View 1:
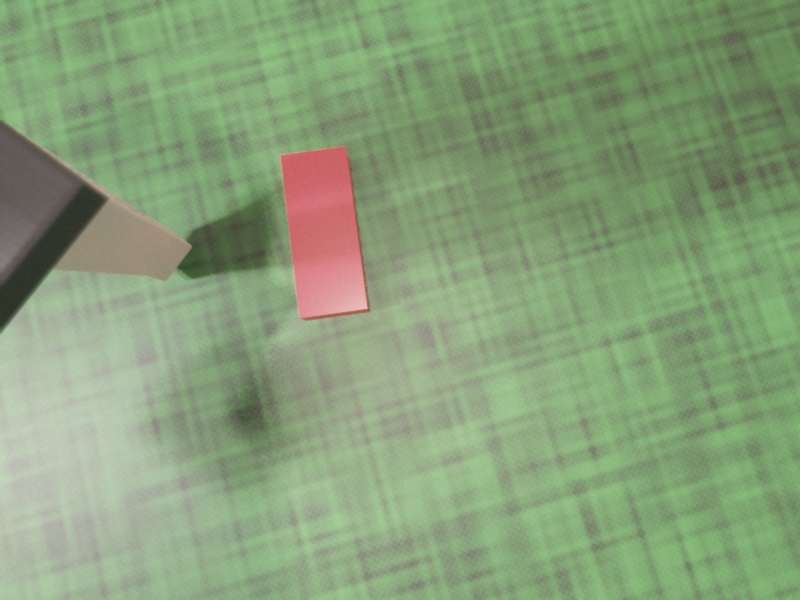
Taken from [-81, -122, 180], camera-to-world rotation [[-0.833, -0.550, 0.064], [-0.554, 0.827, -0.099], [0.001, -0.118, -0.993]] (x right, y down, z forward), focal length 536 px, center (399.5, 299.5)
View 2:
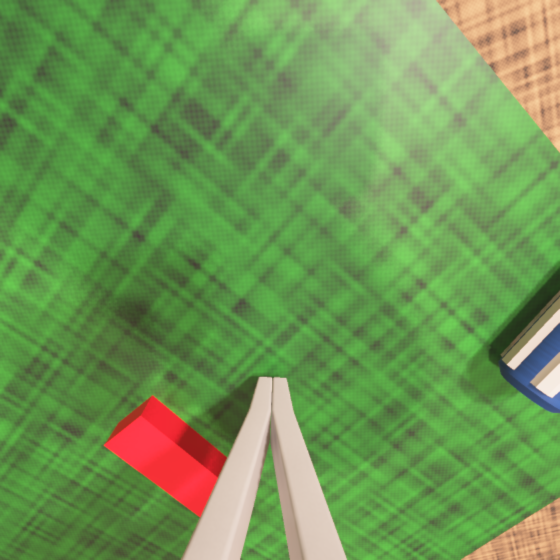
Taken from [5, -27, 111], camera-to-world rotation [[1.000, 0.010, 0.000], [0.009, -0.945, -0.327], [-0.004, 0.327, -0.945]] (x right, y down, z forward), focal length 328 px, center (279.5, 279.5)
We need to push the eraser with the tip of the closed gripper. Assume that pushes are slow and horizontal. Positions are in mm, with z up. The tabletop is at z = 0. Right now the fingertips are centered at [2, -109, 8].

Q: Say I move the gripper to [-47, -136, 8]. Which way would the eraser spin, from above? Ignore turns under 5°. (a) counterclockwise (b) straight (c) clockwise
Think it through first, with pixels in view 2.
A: The push goes from [271, 393] to [151, 448].
In view 2, it goes mostly left.
The center of mass is at [178, 458]. Projected to the push's height, it's at [177, 462].
The push's line passes above the center of mass.
Pushing left, above the center of mass, turns it counterclockwise.
Answer: a

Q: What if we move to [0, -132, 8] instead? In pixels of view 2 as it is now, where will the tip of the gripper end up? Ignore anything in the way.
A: [268, 442]

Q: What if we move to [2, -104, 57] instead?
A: [266, 516]
